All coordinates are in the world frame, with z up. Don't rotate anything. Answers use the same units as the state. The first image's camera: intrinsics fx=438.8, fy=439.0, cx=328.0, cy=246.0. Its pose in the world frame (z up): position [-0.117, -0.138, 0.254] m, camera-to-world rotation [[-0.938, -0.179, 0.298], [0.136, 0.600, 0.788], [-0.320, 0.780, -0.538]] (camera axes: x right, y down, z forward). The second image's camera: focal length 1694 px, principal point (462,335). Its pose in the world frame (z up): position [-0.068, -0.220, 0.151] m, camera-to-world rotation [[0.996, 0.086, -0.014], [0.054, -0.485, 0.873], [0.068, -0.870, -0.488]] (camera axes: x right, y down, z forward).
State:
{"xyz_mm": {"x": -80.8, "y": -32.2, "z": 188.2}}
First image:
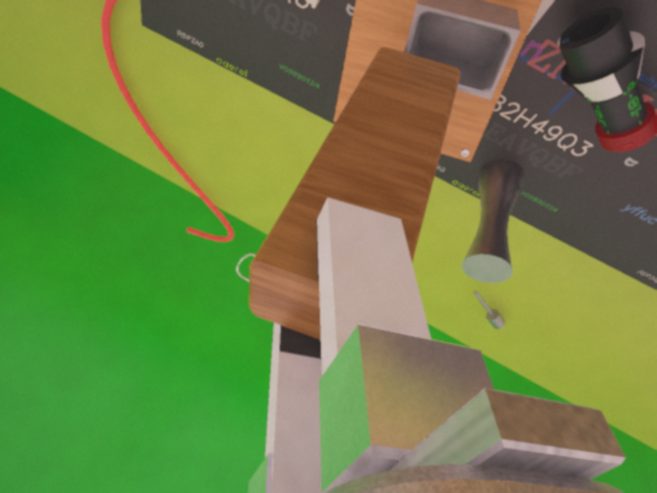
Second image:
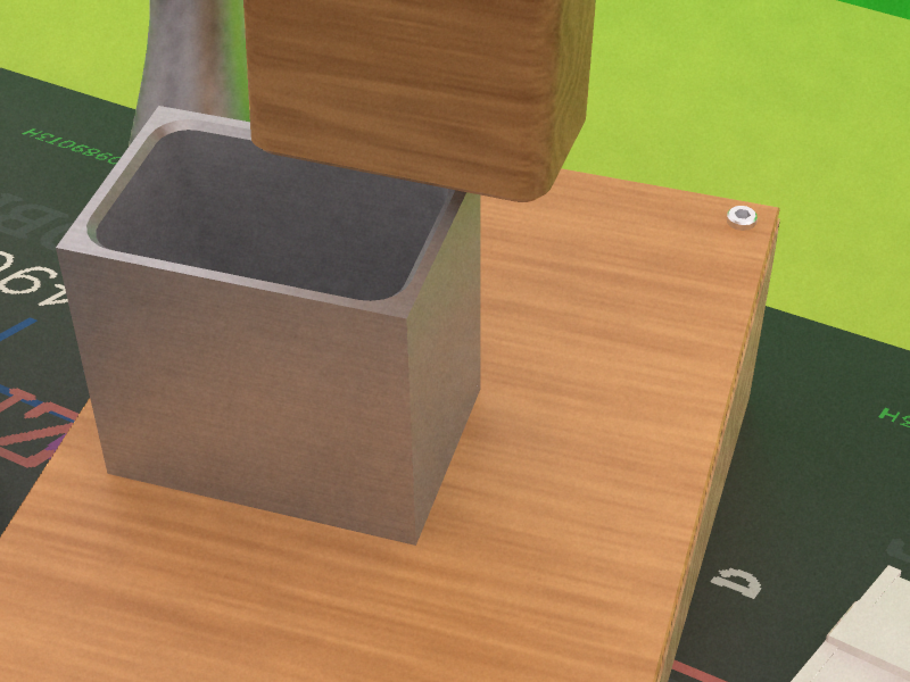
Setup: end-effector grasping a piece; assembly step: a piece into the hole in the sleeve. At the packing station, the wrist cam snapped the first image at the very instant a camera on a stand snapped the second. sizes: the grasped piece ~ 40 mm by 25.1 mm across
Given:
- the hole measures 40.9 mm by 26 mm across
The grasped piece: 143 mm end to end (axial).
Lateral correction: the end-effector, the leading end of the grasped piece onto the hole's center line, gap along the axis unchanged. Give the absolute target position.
{"x": -98.6, "y": -44.1, "z": 184.0}
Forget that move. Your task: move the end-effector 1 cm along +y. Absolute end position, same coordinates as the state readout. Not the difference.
{"x": -80.8, "y": -22.2, "z": 188.2}
